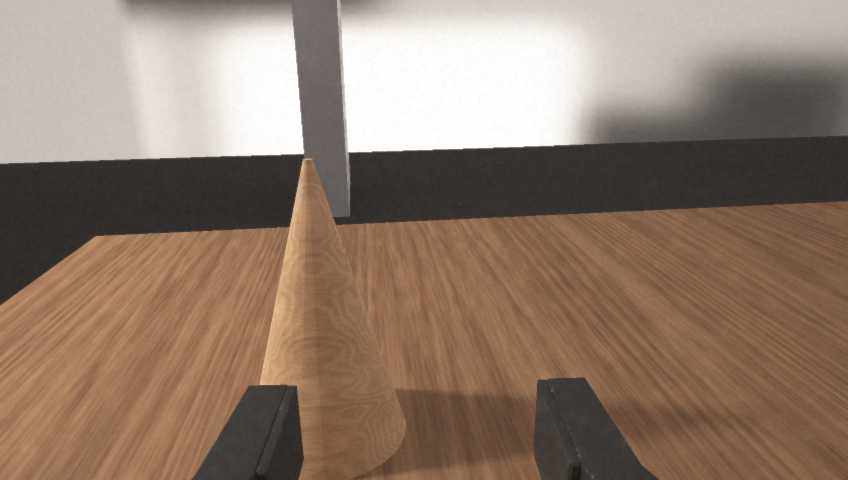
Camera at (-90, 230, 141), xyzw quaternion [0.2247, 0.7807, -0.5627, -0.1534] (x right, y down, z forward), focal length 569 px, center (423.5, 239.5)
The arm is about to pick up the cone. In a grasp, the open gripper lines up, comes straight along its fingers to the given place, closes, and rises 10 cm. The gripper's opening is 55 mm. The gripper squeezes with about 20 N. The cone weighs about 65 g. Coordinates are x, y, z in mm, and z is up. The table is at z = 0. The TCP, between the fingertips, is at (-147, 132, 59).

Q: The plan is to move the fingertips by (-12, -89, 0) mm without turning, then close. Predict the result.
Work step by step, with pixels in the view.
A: Open fingertips: (248, 285) and (396, 282)
Their height above the table: 59 mm
Way in: clear.
The fingers overlap it by 24 mm from their tips.
Width at the pads: 33 mm
Once gripped, the pads press on it about 15° from head-on.
Weight: about 65 g
Center of mass: (324, 365)
The pads can hold that.
Answer: It's held firmly, and lifts cleanly.

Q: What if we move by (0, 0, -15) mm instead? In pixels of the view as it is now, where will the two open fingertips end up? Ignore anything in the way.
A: (305, 474) and (531, 468)

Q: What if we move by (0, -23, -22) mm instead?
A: (279, 447) and (475, 442)
